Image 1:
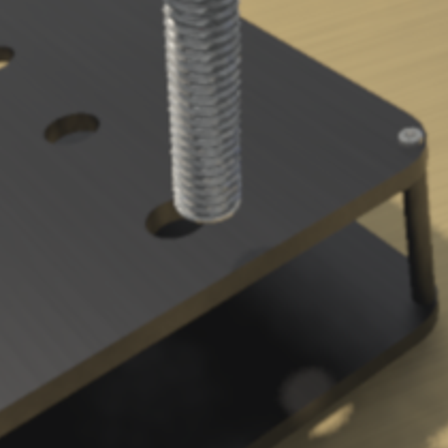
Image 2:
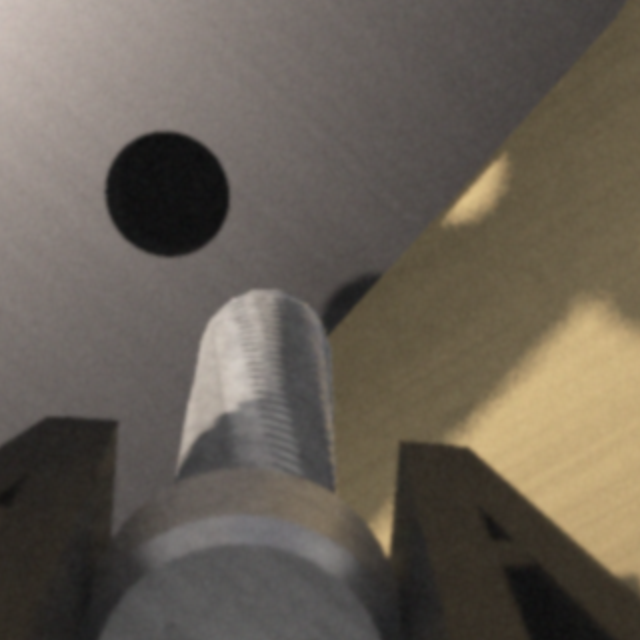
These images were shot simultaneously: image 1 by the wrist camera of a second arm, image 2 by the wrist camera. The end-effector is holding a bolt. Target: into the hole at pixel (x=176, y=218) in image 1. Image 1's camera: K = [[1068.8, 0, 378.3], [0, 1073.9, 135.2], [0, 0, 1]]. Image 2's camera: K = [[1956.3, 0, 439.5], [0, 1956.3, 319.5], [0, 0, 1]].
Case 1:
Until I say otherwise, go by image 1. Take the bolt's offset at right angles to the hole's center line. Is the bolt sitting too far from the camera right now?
No
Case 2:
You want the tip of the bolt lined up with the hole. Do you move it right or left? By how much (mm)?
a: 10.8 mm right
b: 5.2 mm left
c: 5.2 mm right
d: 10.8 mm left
b
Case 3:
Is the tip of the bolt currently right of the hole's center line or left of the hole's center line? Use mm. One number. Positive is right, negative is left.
+5.2
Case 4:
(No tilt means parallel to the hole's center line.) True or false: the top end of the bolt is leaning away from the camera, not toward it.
False
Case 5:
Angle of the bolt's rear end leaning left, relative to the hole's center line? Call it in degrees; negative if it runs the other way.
-8
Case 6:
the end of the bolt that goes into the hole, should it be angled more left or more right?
right
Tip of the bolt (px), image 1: (207, 201)
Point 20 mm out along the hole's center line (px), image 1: (152, 118)
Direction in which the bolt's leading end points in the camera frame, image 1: [-0.08, 0.78, 0.62]
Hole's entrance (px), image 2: (167, 194)
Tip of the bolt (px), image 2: (266, 350)
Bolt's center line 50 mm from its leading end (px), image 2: (247, 585)
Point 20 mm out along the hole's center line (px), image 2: (102, 233)
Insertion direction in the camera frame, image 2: [0.10, -0.20, 0.97]
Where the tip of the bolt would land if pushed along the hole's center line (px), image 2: (293, 318)
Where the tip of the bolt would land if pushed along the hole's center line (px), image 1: (221, 262)
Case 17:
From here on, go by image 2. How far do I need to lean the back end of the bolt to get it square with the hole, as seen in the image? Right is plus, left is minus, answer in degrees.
-9°
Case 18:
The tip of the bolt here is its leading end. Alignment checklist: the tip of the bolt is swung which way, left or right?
left
